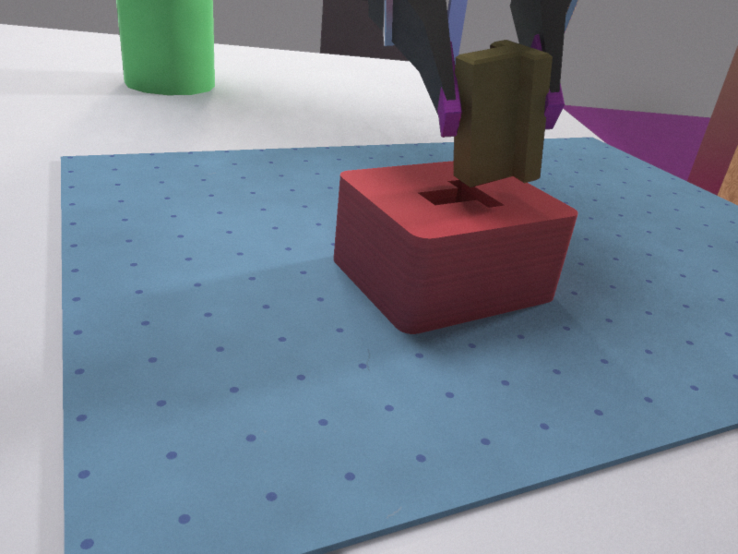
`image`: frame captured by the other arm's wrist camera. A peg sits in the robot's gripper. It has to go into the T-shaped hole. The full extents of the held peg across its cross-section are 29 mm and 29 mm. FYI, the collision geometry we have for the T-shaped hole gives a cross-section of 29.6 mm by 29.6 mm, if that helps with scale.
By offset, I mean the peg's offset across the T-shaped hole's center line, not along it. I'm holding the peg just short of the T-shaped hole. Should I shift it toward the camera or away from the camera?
I should shift it toward the camera.

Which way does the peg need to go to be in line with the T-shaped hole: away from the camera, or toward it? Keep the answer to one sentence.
It needs to go toward the camera.

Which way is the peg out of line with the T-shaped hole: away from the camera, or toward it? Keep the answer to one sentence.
It is out of line away from the camera.

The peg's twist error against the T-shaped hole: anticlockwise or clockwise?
The twist error is clockwise.

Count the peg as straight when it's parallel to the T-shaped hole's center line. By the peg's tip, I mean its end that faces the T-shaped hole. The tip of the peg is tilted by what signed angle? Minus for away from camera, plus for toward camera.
-5.9°

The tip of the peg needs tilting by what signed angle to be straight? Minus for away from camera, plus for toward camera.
+5.9°

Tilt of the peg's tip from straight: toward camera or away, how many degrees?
Away, 5.9°

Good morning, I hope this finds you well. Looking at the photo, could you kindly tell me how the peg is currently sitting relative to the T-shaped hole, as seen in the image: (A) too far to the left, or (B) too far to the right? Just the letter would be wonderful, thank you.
B

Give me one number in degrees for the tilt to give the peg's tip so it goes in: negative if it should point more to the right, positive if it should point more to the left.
+8.0°

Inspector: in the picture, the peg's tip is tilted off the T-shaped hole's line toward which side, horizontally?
Right
